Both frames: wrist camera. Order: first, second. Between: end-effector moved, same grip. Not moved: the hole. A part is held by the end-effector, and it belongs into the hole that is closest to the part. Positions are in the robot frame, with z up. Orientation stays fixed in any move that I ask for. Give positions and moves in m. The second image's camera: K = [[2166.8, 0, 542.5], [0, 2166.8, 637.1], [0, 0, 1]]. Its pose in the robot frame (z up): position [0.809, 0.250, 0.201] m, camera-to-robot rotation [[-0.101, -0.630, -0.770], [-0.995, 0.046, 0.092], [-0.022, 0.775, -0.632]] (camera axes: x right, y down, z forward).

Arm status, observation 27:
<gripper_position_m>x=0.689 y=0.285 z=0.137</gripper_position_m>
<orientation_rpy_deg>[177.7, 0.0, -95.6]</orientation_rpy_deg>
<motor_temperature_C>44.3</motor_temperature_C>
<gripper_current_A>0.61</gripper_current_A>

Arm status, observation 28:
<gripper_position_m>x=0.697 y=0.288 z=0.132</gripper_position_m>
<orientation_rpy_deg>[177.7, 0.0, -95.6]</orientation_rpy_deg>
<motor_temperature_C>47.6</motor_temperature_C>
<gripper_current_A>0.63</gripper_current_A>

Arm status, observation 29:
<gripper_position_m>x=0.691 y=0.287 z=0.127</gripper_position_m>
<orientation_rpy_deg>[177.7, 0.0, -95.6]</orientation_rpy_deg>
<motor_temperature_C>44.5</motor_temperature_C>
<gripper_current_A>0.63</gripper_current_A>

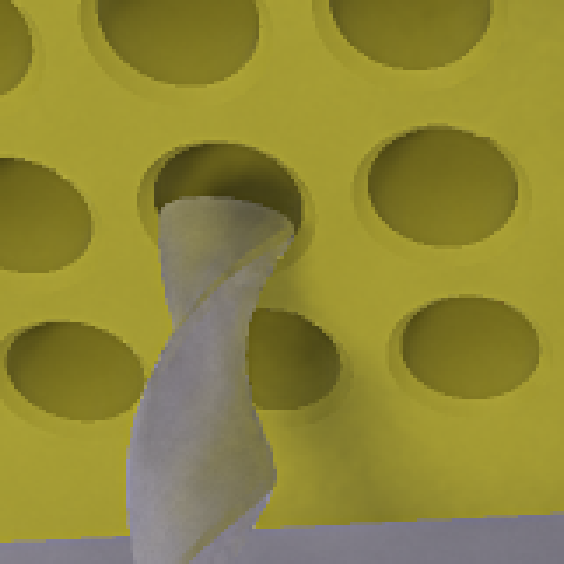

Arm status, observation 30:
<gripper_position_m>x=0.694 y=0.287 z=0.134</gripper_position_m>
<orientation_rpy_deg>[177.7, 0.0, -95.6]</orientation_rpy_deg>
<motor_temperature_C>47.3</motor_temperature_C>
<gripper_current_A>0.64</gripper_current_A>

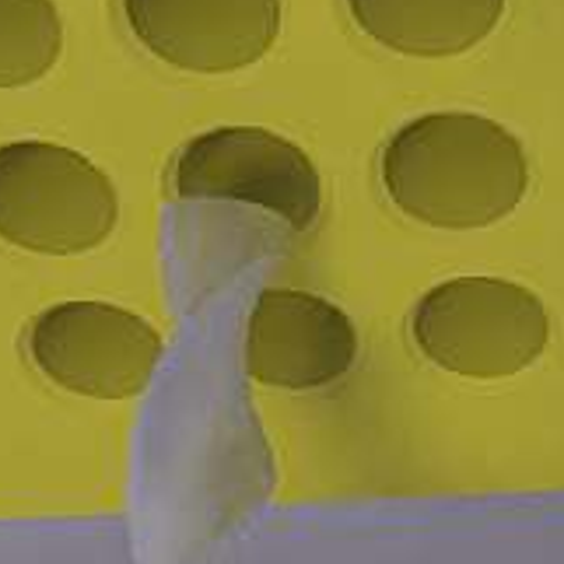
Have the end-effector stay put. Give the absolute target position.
x=0.694 y=0.287 z=0.134
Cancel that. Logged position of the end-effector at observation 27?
x=0.689 y=0.285 z=0.137
